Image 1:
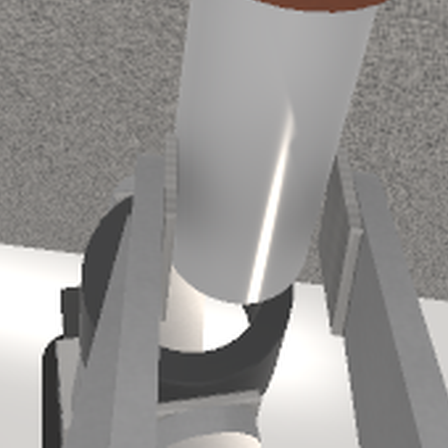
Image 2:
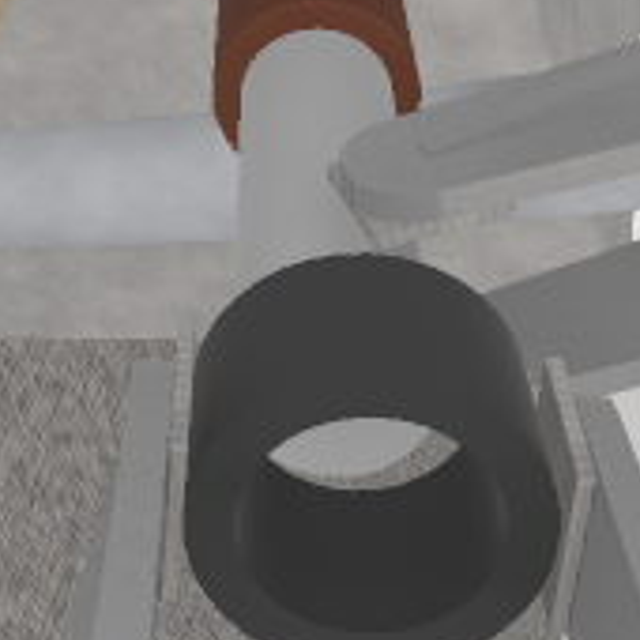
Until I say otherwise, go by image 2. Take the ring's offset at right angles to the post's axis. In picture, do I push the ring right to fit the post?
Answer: No
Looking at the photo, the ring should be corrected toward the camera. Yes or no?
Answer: No
